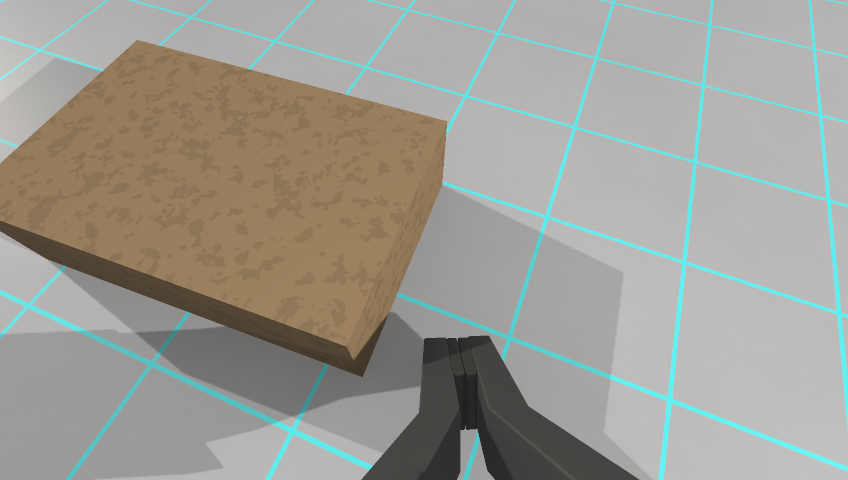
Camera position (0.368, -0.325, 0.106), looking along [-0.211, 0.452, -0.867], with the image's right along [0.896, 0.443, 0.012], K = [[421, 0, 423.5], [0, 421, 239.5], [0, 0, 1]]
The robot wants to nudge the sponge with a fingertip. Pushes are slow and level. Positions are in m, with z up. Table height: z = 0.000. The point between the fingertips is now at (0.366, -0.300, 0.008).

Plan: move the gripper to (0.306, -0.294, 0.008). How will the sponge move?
It slides, and turns clockwise by about 10° (seen from above).
